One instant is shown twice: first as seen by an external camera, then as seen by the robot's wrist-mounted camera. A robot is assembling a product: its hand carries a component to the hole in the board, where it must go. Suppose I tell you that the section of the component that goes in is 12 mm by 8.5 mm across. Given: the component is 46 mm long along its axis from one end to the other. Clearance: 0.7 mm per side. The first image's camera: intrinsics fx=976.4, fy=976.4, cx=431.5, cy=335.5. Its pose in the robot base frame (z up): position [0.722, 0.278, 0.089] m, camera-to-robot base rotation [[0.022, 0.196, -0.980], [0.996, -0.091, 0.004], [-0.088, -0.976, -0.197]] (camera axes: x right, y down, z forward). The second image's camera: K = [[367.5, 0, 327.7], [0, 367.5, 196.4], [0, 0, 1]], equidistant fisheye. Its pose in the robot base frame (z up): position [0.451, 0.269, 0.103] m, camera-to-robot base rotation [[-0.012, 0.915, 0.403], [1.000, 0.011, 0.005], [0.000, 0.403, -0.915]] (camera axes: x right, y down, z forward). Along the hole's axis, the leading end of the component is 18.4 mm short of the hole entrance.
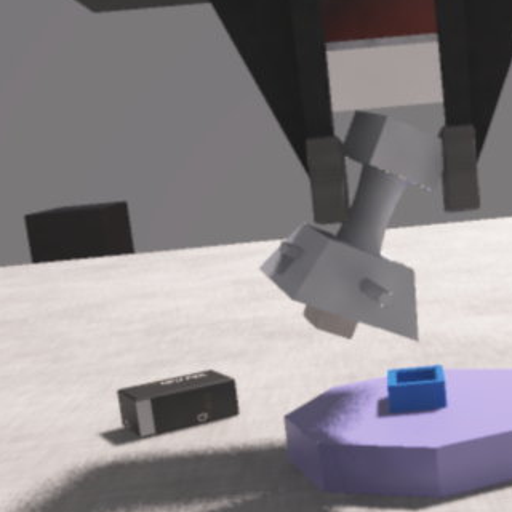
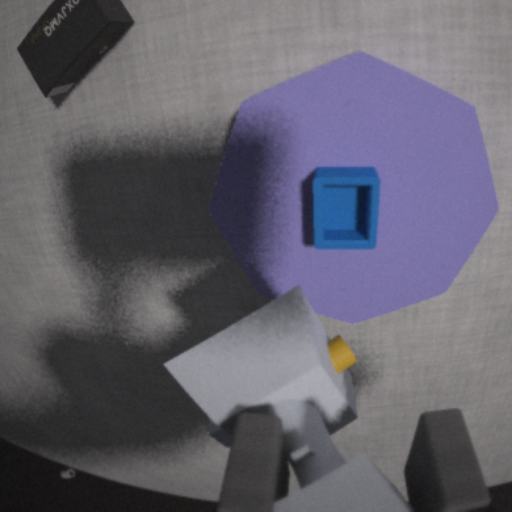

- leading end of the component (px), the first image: [326, 327]
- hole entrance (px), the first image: [415, 374]
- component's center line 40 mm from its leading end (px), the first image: [392, 155]
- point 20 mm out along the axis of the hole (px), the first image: [407, 295]
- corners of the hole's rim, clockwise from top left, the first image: [395, 370], [434, 367], [436, 379], [395, 383]
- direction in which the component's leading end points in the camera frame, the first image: [-0.37, 0.92, 0.11]
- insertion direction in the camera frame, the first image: [0.09, 0.98, 0.20]
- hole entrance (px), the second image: [346, 215]
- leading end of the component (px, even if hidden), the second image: [260, 356]
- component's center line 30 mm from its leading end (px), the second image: [321, 469]
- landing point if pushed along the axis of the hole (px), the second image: [270, 302]
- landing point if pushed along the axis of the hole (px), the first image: [335, 408]
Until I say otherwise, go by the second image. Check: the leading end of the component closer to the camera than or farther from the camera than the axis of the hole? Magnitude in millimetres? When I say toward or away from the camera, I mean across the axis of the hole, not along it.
farther, 26.7 mm
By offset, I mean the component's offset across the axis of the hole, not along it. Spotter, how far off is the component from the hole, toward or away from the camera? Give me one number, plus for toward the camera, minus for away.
-26.7 mm
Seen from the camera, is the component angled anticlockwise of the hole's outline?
Yes
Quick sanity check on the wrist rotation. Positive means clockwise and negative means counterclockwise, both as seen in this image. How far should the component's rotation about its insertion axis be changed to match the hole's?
21°
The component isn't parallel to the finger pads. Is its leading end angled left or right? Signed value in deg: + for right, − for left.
-27
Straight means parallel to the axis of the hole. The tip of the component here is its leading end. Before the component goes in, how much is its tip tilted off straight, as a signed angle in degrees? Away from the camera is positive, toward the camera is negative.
+7°
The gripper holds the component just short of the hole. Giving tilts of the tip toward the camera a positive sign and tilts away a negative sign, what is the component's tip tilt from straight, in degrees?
-7°
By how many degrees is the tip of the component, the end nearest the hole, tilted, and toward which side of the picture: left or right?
26° to the left
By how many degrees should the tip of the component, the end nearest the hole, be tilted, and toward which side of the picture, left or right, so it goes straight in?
26° to the right
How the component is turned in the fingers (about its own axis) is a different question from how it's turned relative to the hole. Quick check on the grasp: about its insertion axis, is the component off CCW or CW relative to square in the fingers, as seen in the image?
CCW
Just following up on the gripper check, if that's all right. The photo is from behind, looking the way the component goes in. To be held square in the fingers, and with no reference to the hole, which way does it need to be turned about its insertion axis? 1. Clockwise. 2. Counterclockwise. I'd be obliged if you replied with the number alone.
1
